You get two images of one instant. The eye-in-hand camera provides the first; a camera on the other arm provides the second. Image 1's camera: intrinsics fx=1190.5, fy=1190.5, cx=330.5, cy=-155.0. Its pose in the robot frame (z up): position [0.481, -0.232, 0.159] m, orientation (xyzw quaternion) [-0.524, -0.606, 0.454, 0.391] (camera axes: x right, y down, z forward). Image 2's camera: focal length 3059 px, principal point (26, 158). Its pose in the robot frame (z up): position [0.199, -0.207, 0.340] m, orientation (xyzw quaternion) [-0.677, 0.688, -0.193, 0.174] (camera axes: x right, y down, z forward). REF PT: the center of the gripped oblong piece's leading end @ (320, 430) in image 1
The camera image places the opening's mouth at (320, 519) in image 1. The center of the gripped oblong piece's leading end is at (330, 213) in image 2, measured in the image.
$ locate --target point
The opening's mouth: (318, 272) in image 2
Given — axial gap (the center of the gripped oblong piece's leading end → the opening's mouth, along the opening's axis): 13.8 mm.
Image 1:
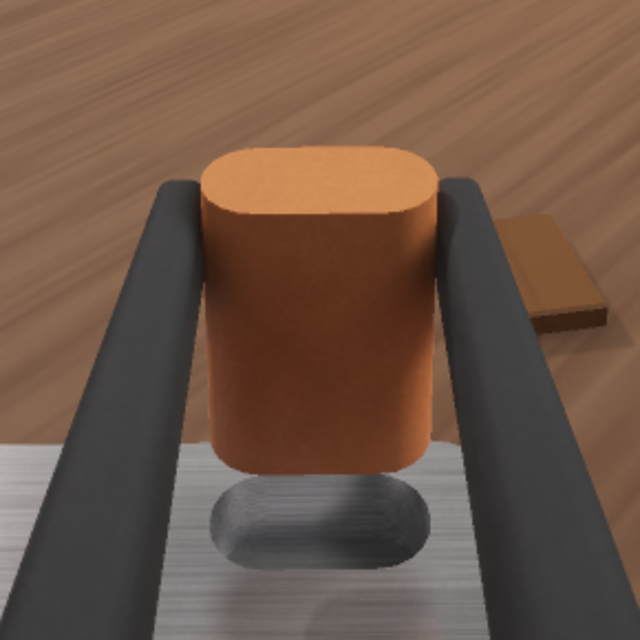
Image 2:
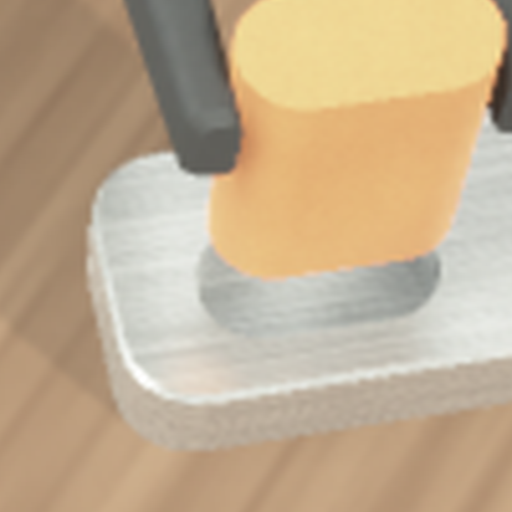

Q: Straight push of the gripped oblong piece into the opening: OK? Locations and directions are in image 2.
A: Yes. It's lined up and straight, so push it straight in.
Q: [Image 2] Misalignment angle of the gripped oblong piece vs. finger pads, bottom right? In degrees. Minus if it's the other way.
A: 0
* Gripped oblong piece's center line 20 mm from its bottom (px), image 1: (319, 293)
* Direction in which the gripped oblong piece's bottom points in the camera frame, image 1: [0.00, 0.96, 0.28]
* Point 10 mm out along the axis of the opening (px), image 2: (327, 229)
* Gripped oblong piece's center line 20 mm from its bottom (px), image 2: (351, 119)
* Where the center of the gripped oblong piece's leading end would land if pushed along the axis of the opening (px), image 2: (317, 272)
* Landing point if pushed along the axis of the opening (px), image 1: (320, 519)
